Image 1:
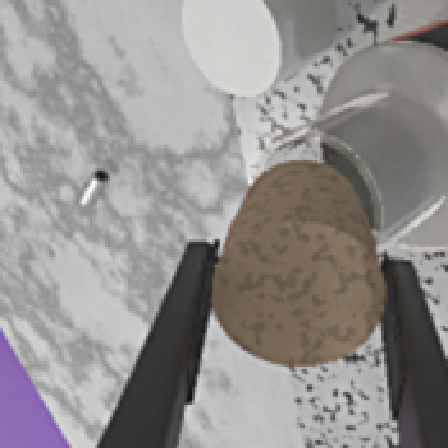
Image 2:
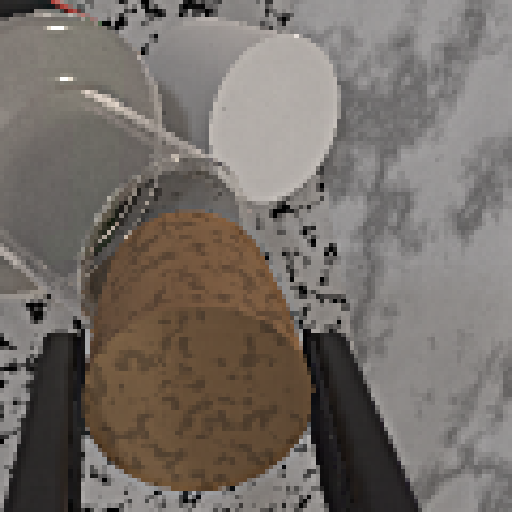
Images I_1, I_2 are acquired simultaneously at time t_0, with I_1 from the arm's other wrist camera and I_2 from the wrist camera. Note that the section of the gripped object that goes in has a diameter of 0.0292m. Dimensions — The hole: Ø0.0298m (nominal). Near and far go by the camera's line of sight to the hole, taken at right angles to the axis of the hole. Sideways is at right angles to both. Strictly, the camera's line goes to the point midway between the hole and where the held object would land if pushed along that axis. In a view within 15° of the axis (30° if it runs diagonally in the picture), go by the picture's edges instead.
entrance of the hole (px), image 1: (315, 204)
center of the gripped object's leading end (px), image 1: (301, 213)
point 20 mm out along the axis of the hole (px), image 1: (259, 238)
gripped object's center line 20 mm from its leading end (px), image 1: (299, 262)
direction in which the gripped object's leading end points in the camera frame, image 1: [0.00, -0.48, 0.88]
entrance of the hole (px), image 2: (167, 255)
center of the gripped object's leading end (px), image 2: (187, 281)
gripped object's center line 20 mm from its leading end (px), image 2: (193, 353)
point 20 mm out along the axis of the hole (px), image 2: (245, 310)
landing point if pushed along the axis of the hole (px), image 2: (161, 262)
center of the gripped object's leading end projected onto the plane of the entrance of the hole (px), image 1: (319, 202)
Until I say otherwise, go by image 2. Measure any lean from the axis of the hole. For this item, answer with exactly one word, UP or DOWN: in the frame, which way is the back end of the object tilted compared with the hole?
DOWN
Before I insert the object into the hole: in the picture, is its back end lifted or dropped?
Dropped
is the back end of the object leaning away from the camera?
no
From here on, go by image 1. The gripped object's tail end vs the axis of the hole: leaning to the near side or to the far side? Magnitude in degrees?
25 degrees to the near side
